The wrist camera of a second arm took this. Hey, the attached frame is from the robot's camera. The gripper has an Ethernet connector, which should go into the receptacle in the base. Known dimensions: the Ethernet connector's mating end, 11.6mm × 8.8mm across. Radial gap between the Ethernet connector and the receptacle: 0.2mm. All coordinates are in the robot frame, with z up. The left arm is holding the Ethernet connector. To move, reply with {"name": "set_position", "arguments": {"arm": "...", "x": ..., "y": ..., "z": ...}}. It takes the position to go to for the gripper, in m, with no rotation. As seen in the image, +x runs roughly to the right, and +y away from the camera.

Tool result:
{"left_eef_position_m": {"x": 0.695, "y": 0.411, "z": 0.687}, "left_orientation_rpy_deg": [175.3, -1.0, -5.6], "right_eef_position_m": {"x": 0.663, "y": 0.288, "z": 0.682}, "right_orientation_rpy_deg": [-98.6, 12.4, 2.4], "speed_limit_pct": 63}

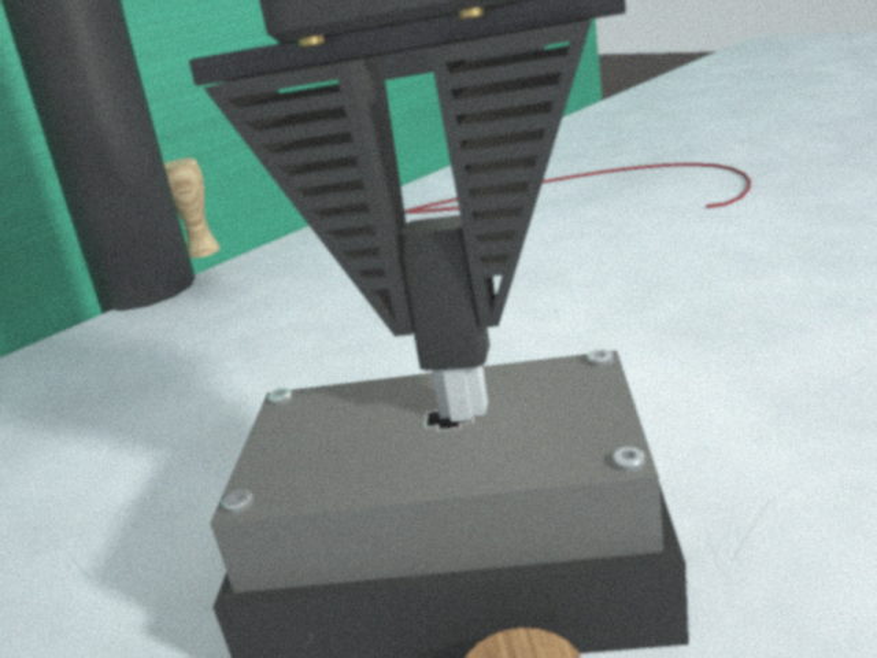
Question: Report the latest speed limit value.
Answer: 63%

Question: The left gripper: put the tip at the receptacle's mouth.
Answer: {"name": "set_position", "arguments": {"arm": "left", "x": 0.691, "y": 0.410, "z": 0.687}}
